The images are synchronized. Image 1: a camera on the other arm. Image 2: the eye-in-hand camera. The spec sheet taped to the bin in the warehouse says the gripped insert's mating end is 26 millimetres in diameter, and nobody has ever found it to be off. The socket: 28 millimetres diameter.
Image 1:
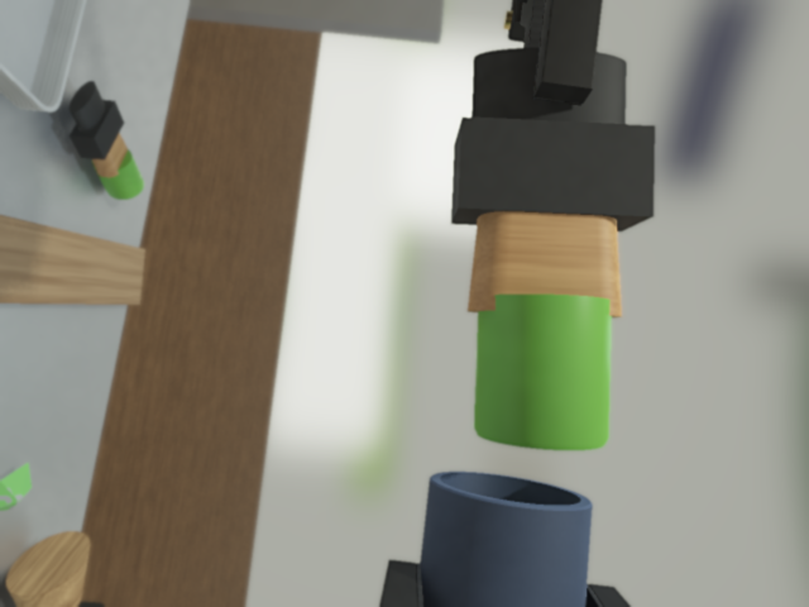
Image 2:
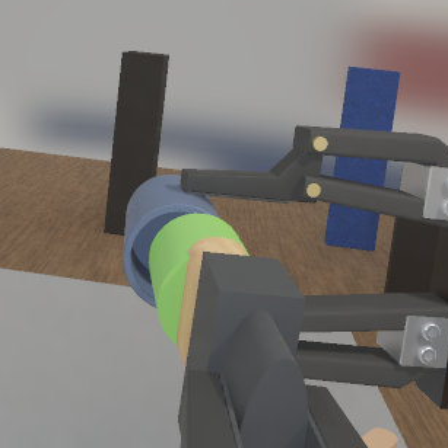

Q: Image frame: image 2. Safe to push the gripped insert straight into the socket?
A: No. Swing the gripped insert's rear end 2° to the left and 6° toward the viewer, pivoting on its tip. Shift the gripped insert 4.8 mm to the left and 2.9 mm away from the viewer. Then slide it straight in.

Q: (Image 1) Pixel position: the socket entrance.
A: (508, 487)

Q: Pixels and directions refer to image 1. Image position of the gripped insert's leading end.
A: (539, 437)

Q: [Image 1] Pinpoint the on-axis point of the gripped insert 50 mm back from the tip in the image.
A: (546, 189)

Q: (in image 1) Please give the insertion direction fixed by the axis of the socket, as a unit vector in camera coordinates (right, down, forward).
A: [-0.12, 0.98, -0.13]

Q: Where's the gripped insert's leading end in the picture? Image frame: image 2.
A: (195, 257)

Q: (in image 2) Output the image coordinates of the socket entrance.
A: (178, 258)

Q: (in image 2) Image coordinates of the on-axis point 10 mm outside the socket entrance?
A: (180, 270)

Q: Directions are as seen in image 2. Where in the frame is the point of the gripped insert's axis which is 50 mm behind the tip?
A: (233, 357)

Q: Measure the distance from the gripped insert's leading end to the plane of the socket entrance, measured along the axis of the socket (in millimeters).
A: 10.7 mm

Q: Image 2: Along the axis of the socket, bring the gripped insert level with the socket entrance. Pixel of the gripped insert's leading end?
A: (192, 245)

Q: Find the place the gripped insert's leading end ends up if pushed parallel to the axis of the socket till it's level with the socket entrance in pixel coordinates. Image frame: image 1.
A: (534, 493)
